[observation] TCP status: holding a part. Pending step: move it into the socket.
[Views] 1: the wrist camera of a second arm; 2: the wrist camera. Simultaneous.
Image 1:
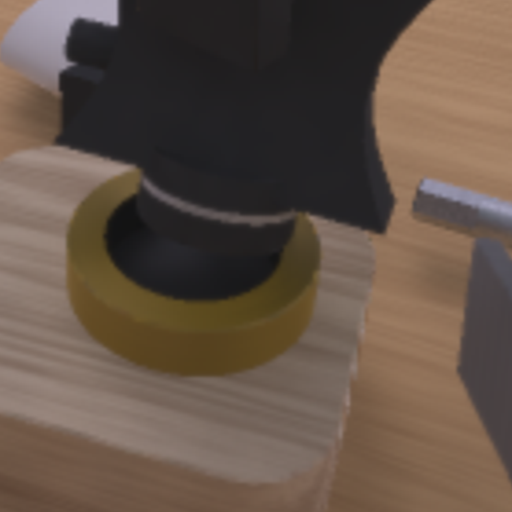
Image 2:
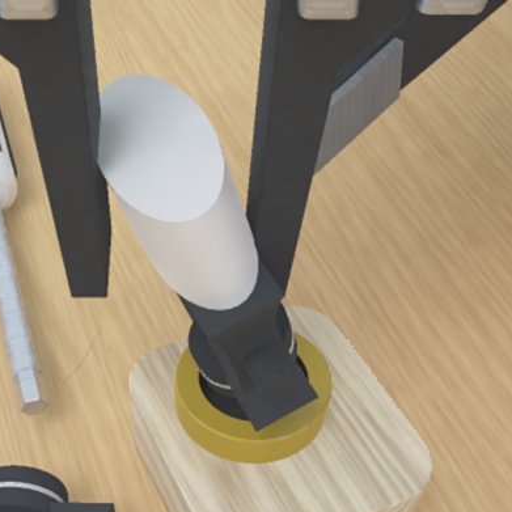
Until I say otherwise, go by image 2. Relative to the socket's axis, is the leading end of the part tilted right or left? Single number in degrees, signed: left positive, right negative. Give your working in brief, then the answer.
Leading end at x=249, y=358
50 mm back along its center line: x=170, y=182
If it were straight, that would be at x=274, y=146
The difference has a component of 98.6 px left
At about 6.34 px/mm, that's 98.6 / 6.34 = 15.6 mm
Its top leans asin(15.6 / 50) = 18° that way, so its leading end points right
=> -18
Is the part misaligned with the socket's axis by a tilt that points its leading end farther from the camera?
yes
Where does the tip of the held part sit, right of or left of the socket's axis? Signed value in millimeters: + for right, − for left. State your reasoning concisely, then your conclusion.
Leading end at x=249, y=358, socket at x=253, y=377
Gap along the axis ≈ 3.5 mm
Pushed straight in, it lands at x=248, y=369
Its miss has a component of 6.0 px left
Scale that way ≈ 4.65 px/mm
Offset = 6.0 / 4.65 = 1.3 mm
=> -1.3
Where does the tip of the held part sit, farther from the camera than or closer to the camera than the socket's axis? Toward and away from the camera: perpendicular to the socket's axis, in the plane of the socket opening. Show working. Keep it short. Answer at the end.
Image 2: leading end at x=249, y=358, socket at x=253, y=377
Image 1: leading end at x=212, y=222, socket at x=193, y=238
Let g be the gap along the axis, d the offset away from image 2's camera, and s the offset to the right in image 2
s ≈ -1.3 mm
In image 2 it looks 3.9 mm out along the axis: 0.64 g + 0.76 d = 3.9
In image 1 it looks 2.3 mm out along the axis: 0.75 g - 0.47 d - 0.48 s = 2.3
Solving: g = 3.6 mm, d = 2.1 mm
=> farther
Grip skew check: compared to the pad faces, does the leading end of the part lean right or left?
right
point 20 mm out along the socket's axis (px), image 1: x=201, y=118
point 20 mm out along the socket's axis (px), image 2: x=262, y=310
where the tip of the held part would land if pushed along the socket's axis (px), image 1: x=210, y=242
